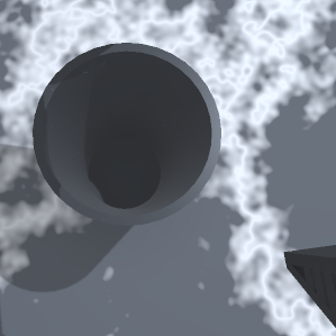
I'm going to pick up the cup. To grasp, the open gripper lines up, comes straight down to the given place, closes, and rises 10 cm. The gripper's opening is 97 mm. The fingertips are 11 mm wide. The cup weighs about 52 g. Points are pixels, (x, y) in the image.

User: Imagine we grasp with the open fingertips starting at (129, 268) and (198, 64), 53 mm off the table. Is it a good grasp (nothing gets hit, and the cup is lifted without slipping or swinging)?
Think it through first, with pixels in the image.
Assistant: Way in: clear.
The fingers overlap it by 29 mm from their tips.
Width at the pads: 65 mm
Once gripped, the pads press on it about 10° from head-on.
Weight: about 52 g
Center of mass: (125, 158), 19 mm horizontally from the middle of where it's gripped
The pads can hold that.
Answer: Yes
